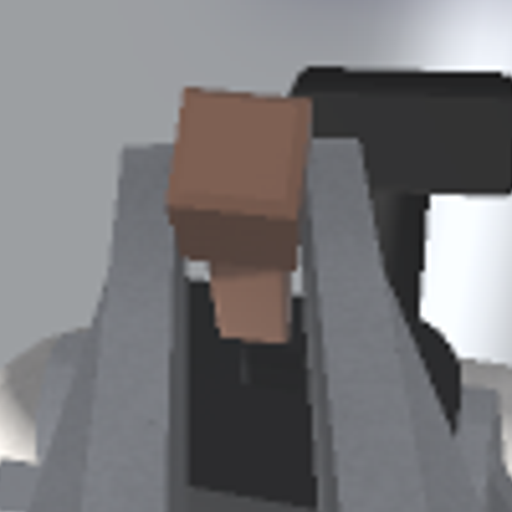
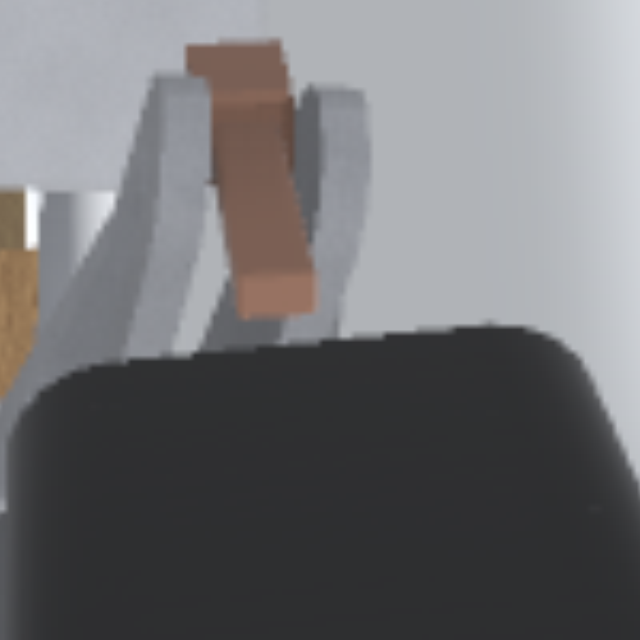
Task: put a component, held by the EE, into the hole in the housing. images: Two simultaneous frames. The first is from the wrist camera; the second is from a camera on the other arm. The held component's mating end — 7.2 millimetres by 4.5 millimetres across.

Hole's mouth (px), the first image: [273, 368]
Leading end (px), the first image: [255, 320]
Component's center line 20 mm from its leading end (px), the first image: [249, 259]
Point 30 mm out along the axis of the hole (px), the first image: [269, 293]
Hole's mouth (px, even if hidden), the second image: [303, 452]
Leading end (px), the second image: [276, 296]
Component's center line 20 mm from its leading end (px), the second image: [255, 196]
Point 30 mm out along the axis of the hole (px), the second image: [263, 265]
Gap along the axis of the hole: 29.7 mm
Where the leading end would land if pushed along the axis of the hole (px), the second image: [317, 484]
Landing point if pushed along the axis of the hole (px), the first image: [261, 390]

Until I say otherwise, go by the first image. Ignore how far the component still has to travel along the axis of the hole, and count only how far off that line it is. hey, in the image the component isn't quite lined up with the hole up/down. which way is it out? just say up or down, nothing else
down

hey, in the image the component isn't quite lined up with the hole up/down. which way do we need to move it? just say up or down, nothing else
up

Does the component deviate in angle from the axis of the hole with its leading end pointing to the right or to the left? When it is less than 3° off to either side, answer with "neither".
neither

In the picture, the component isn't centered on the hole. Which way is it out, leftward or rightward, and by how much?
Leftward, 1.5 mm

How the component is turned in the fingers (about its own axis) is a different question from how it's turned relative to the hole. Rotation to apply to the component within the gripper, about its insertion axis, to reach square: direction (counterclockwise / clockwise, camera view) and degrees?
counterclockwise, 9°

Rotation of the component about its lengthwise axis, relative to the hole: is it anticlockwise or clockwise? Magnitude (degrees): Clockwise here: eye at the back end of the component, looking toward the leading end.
2° anticlockwise
